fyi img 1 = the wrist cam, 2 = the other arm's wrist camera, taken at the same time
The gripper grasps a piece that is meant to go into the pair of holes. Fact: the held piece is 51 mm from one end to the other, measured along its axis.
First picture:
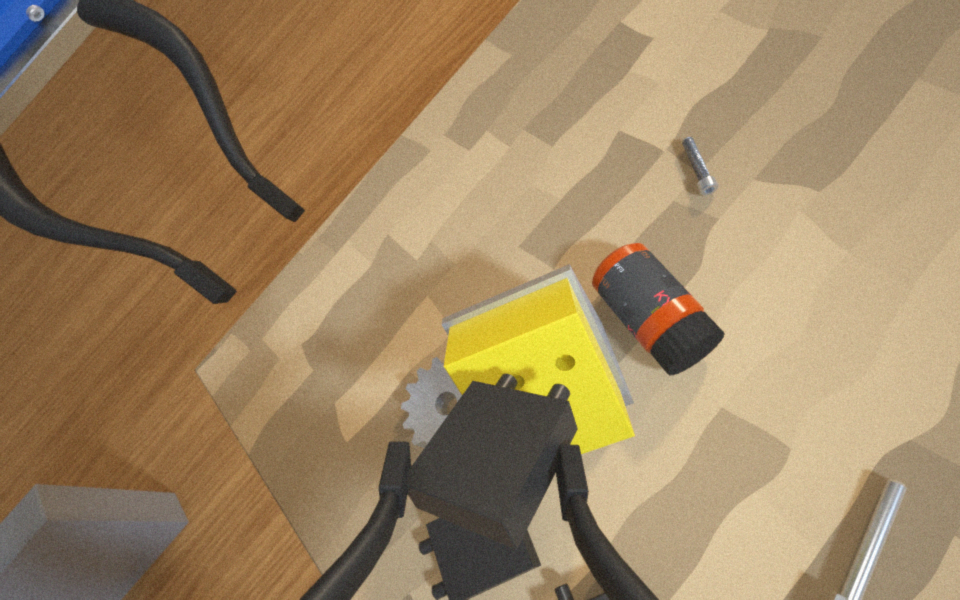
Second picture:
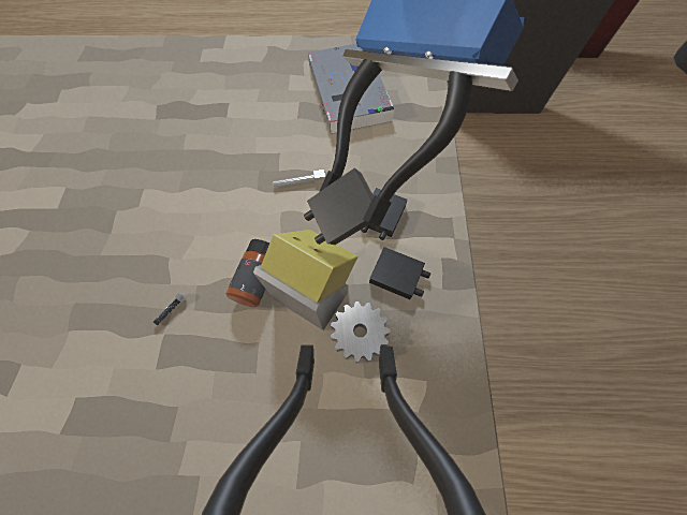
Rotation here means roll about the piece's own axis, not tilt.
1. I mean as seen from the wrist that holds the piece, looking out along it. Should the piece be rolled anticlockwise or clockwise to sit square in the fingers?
Clockwise
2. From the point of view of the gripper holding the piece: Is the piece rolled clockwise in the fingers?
No
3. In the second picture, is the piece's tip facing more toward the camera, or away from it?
Away
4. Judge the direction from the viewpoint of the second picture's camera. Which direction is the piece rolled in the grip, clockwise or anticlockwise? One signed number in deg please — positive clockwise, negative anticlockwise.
-21
